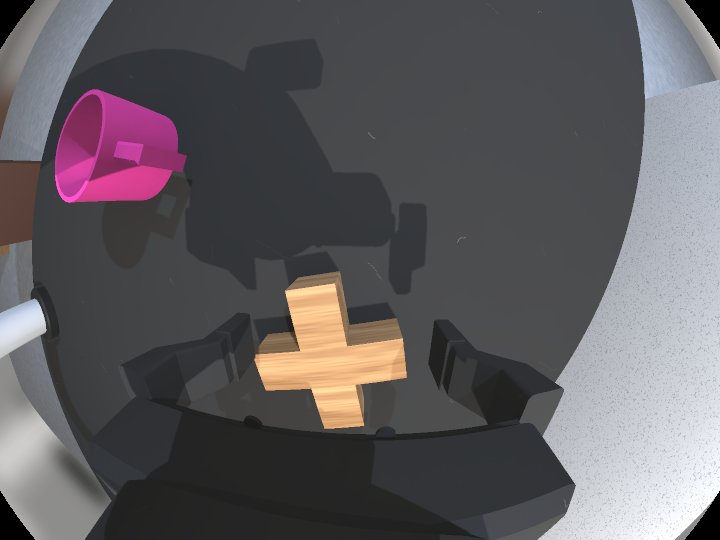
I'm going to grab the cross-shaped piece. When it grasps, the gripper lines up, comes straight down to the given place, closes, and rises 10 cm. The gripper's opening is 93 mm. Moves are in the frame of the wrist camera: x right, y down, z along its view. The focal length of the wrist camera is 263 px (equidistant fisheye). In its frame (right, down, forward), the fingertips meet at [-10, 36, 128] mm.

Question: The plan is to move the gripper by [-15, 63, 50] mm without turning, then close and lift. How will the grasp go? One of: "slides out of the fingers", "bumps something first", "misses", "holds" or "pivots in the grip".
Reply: holds
